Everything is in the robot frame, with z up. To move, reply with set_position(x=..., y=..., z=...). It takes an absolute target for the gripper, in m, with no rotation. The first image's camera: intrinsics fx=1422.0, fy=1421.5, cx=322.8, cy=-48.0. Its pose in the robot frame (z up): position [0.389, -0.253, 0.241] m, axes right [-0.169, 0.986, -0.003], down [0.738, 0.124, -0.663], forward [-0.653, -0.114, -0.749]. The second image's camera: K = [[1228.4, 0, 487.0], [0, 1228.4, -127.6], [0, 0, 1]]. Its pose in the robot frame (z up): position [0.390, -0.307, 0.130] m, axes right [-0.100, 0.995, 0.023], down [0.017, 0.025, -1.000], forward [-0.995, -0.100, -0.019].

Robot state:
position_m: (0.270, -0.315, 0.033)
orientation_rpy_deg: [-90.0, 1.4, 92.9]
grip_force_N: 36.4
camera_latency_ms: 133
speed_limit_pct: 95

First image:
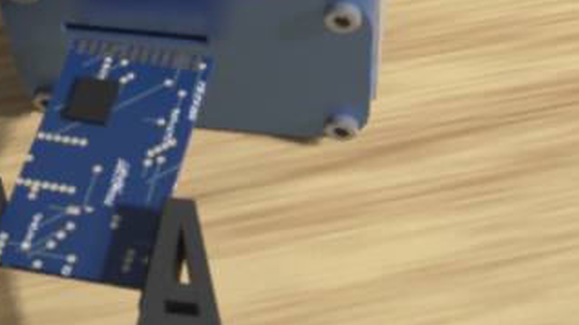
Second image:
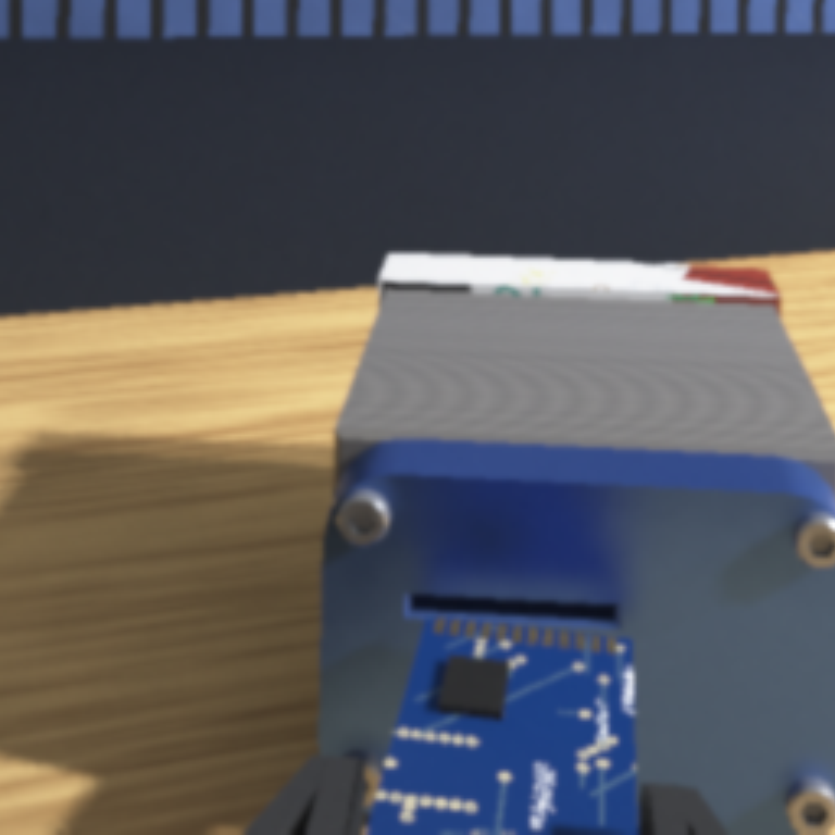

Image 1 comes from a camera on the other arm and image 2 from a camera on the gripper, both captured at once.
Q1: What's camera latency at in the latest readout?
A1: 133 ms

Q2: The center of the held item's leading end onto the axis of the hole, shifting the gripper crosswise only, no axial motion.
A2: set_position(x=0.270, y=-0.317, z=0.034)
